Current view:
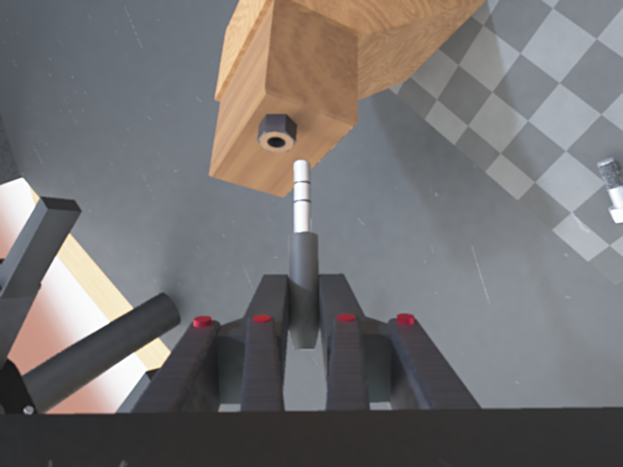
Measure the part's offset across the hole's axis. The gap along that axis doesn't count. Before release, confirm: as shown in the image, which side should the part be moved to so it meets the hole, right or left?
Left
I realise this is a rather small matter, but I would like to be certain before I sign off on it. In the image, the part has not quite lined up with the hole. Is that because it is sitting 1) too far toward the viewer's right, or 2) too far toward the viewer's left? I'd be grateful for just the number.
1
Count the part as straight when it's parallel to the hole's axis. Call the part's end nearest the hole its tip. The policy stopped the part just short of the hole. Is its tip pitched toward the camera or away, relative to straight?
Its tip is pitched toward the camera.
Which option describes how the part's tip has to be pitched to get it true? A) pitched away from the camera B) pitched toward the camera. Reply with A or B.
A
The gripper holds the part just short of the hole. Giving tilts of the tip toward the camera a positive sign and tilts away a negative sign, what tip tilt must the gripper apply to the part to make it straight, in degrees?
-11°
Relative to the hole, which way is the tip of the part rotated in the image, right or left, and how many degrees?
Left, 4 degrees
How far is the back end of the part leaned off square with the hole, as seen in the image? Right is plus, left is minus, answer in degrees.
4°
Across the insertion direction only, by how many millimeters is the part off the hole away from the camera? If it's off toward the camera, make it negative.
+10.4 mm
